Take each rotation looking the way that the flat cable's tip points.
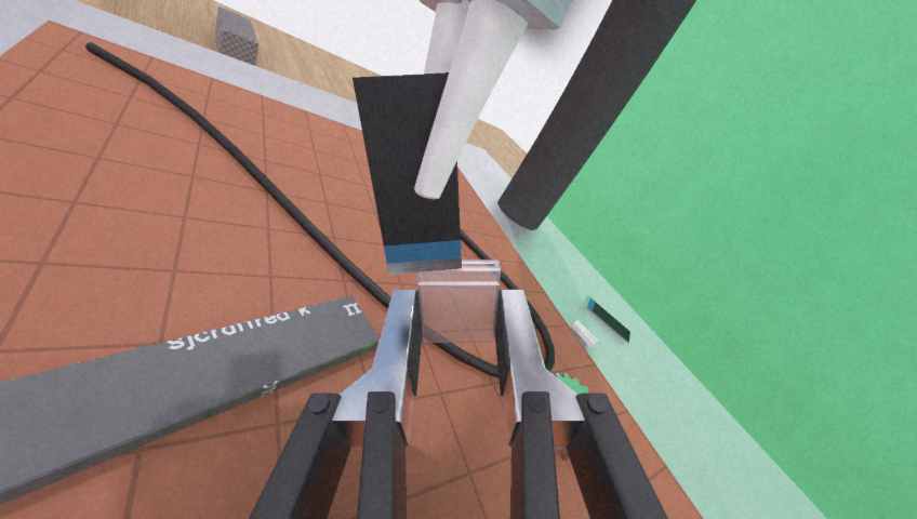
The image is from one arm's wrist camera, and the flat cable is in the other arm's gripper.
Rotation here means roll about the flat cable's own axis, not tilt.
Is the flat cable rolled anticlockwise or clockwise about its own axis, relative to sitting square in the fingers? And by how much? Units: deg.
23.9° clockwise
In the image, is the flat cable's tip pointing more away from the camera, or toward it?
Away
